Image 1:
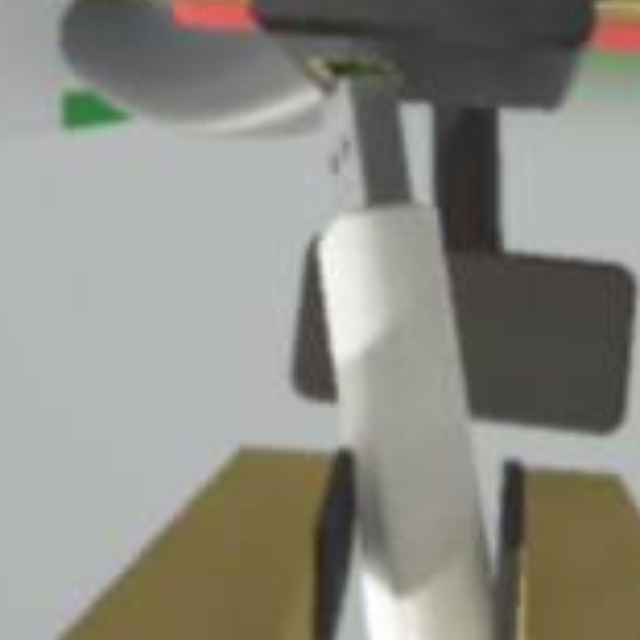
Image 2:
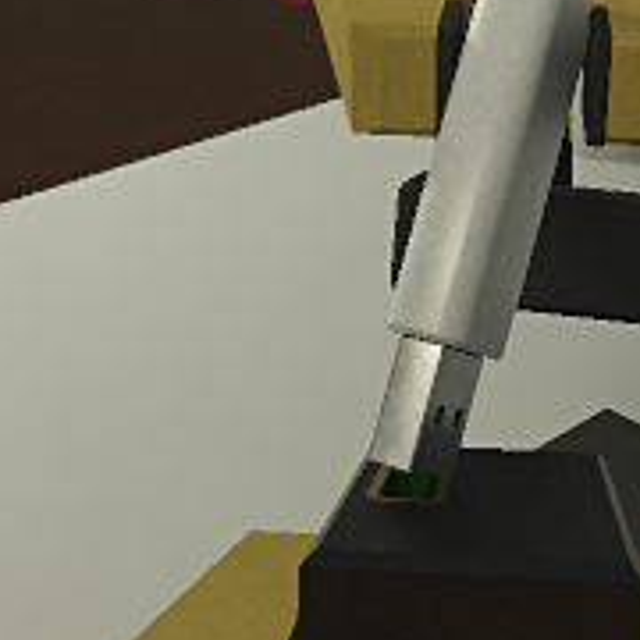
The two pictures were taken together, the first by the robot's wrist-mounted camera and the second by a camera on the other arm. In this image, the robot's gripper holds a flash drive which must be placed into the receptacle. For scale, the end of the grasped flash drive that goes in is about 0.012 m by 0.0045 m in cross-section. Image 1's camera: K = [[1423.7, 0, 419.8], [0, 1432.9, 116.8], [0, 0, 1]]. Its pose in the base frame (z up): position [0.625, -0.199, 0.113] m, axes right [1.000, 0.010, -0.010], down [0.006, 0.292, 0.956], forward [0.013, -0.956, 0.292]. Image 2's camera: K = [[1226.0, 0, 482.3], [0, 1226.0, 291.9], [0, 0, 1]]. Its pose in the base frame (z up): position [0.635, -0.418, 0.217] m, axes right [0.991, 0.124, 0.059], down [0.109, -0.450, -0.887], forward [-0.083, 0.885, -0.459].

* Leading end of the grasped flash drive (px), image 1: (356, 93)
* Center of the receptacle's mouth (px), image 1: (355, 70)
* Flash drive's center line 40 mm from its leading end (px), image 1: (422, 549)
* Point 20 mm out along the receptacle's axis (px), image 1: (339, 295)
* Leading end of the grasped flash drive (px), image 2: (411, 468)
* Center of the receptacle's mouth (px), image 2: (411, 482)
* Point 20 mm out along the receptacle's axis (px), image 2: (419, 274)
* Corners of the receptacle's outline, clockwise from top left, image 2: (391, 467), (442, 469), (434, 500), (376, 497)
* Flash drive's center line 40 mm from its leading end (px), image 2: (522, 65)
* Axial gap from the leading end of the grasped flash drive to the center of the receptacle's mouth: 2 mm
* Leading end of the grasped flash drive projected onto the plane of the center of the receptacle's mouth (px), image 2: (410, 487)
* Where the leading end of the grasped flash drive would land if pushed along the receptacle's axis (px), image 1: (357, 73)
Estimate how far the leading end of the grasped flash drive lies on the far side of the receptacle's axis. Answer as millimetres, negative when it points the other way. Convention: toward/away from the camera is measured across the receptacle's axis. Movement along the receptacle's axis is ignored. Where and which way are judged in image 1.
2
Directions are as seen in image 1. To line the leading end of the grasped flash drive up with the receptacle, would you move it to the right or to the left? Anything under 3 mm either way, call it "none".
none
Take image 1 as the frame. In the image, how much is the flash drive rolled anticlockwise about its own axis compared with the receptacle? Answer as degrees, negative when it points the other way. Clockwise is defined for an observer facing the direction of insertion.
-18
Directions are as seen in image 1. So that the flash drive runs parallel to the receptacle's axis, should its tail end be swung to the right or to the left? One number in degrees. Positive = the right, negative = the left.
-12
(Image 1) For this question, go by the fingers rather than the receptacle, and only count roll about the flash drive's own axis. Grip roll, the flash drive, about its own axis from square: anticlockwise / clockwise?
Clockwise
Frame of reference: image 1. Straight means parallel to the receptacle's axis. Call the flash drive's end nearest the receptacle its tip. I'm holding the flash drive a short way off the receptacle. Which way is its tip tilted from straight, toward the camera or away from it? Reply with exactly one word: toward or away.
away
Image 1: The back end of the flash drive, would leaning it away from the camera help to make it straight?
Yes
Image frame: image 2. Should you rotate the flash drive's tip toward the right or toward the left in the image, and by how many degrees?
Toward the right, 13°
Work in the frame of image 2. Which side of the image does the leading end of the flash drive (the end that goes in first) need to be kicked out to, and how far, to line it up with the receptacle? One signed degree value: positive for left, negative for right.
-13°
